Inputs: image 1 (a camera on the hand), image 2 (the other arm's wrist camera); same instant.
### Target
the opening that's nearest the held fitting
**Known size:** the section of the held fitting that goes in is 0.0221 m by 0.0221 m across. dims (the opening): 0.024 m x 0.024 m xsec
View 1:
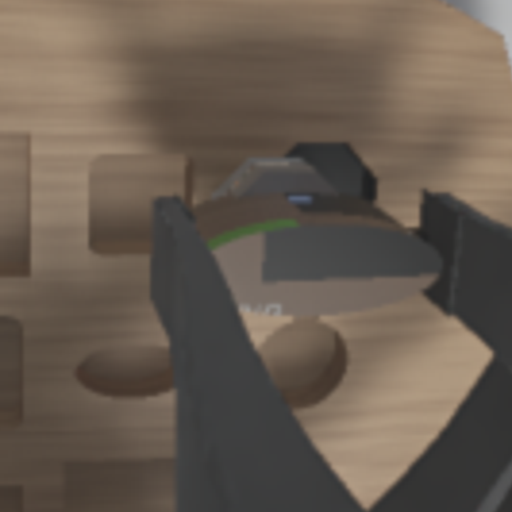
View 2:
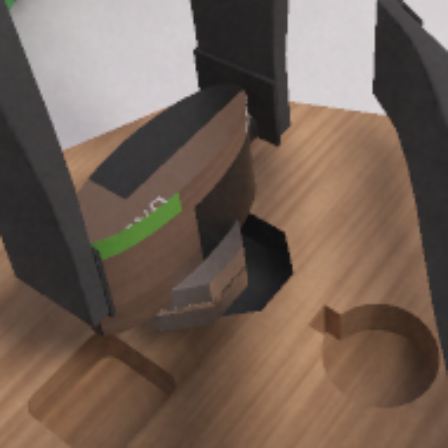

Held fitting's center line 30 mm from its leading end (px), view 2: (160, 158)
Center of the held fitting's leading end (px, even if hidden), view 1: (269, 216)
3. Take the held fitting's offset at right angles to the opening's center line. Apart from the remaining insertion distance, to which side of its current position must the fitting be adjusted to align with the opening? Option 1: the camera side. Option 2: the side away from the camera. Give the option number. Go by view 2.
2
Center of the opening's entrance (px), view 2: (227, 261)
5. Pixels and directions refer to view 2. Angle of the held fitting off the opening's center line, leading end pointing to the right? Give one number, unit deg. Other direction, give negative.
1
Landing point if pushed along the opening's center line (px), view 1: (259, 204)
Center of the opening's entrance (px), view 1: (317, 204)
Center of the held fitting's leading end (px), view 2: (183, 278)
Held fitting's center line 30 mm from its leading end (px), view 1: (321, 270)
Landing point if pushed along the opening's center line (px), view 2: (187, 303)
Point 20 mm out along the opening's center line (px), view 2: (219, 190)
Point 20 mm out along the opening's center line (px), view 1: (352, 238)
